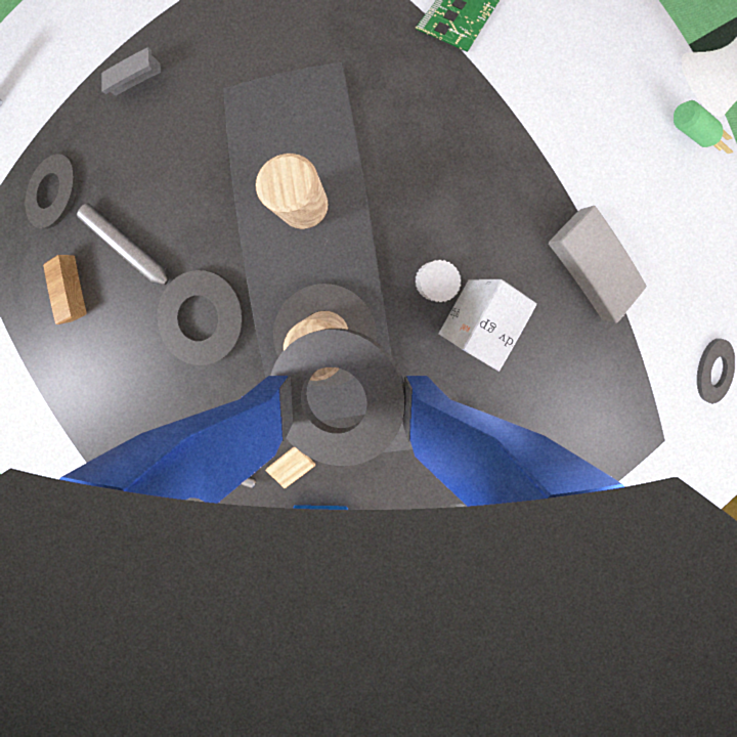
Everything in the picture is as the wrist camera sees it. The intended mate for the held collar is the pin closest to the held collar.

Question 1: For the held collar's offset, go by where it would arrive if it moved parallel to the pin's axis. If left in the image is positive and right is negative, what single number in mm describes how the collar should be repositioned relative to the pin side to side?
+9 mm
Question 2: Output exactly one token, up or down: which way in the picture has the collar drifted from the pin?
down
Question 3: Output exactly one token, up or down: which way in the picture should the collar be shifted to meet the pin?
up
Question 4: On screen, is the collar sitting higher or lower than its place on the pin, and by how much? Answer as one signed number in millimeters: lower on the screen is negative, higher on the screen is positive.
-16 mm
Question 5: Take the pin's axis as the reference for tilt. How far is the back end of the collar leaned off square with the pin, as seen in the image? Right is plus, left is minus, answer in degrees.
-14°
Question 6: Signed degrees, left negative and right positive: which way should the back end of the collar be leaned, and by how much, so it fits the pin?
+14°
